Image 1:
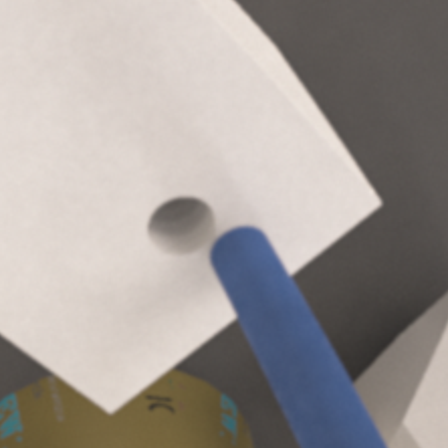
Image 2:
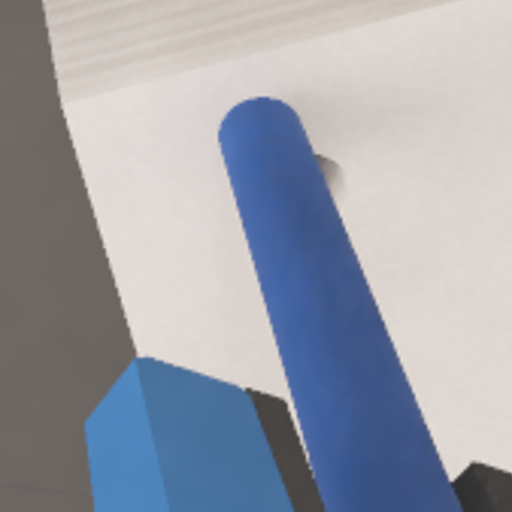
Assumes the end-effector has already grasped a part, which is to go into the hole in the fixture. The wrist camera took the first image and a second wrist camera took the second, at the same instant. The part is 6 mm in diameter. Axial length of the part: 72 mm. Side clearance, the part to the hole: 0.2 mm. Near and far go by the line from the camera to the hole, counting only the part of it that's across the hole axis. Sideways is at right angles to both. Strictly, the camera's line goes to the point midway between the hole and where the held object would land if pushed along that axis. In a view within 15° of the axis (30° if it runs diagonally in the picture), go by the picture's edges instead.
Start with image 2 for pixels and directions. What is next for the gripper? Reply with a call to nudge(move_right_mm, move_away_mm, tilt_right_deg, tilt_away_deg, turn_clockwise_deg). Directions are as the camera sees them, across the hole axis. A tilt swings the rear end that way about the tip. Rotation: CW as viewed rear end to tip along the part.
nudge(1.3, 6.2, 1, 6, 0)
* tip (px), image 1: [239, 251]
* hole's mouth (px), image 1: [181, 226]
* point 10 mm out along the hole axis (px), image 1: [204, 290]
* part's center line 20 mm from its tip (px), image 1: [317, 397]
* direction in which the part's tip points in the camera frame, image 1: [-0.22, -0.64, 0.74]
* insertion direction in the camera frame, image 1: [-0.13, -0.61, 0.78]
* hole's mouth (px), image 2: [304, 191]
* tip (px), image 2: [260, 134]
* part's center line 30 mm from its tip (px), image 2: [345, 377]
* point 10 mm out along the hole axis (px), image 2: [338, 270]
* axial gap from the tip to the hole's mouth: 0.4 mm
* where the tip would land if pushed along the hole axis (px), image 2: [259, 131]
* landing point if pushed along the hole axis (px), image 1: [238, 248]
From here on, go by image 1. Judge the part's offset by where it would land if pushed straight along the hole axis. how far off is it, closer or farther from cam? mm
farther, 4.8 mm
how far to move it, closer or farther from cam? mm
closer, 4.8 mm
